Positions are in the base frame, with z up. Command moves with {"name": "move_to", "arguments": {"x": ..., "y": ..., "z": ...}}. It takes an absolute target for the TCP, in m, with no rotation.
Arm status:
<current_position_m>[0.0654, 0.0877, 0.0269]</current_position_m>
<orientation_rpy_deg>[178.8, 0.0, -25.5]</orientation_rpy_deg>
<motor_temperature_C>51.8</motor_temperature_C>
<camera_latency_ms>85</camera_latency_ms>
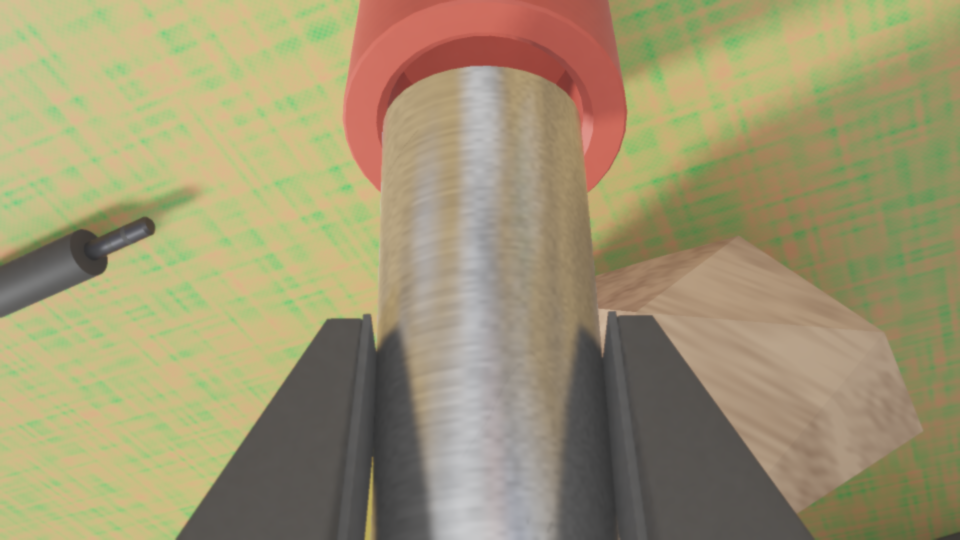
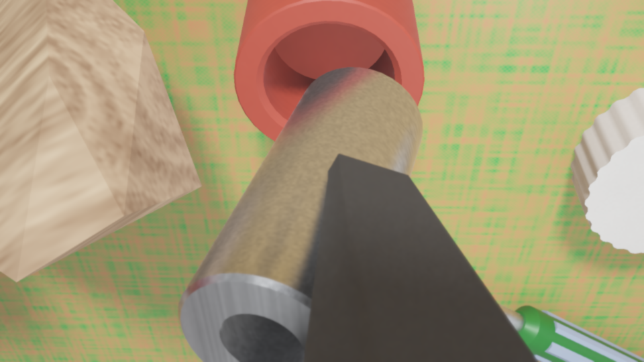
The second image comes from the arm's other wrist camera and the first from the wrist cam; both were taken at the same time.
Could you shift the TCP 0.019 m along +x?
{"name": "move_to", "arguments": {"x": 0.0844, "y": 0.0877, "z": 0.0269}}

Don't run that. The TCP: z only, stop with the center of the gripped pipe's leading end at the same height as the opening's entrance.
{"name": "move_to", "arguments": {"x": 0.0654, "y": 0.0877, "z": 0.0176}}
